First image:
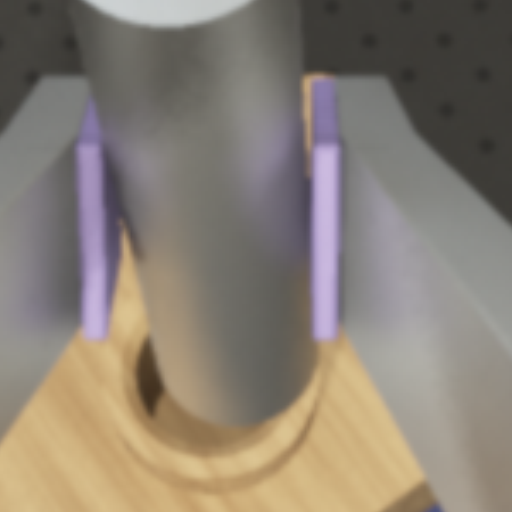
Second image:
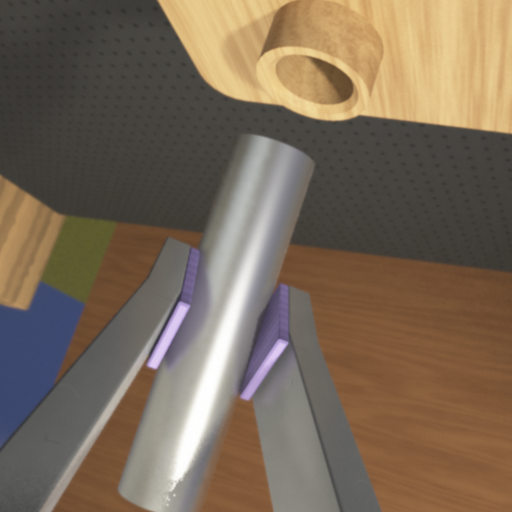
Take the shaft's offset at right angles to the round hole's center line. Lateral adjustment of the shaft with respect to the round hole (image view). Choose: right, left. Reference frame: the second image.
Right
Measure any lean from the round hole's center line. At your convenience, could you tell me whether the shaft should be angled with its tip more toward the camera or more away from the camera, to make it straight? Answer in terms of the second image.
Away
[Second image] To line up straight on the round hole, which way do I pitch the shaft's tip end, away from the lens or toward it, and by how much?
Away from the lens, 12°
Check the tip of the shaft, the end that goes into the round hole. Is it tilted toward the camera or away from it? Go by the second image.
Toward the camera
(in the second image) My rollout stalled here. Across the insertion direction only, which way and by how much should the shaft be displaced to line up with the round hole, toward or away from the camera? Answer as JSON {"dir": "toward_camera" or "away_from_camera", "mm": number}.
{"dir": "away_from_camera", "mm": 3}
